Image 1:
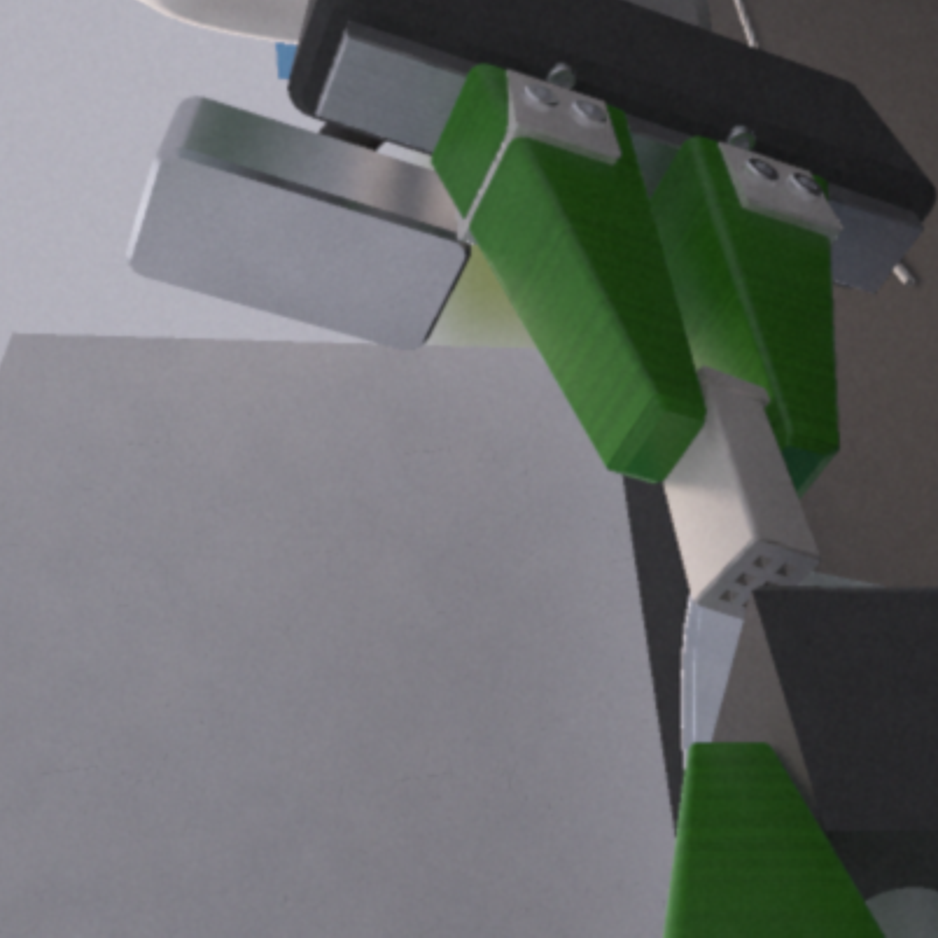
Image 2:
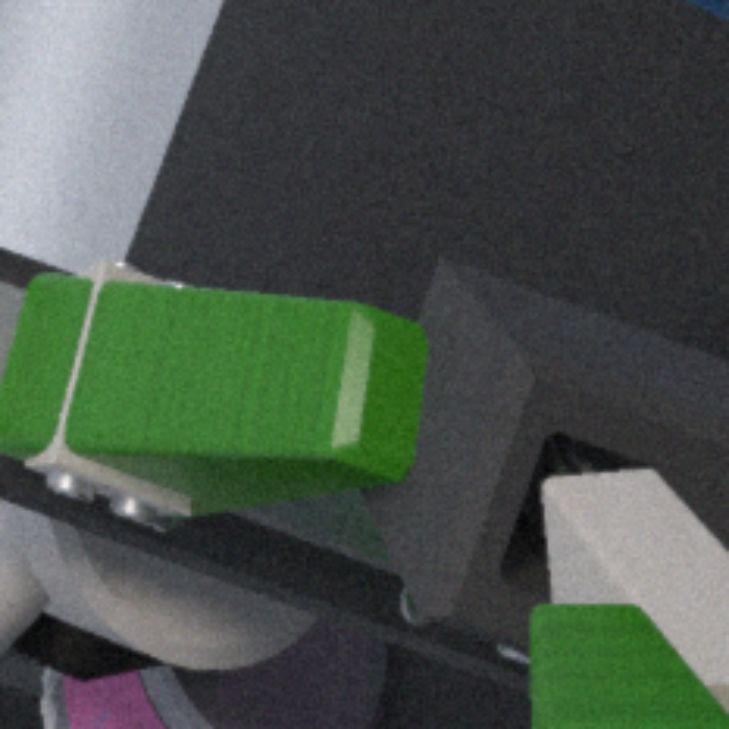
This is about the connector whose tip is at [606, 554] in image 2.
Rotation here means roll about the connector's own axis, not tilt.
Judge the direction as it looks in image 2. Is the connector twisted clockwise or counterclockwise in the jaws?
counterclockwise
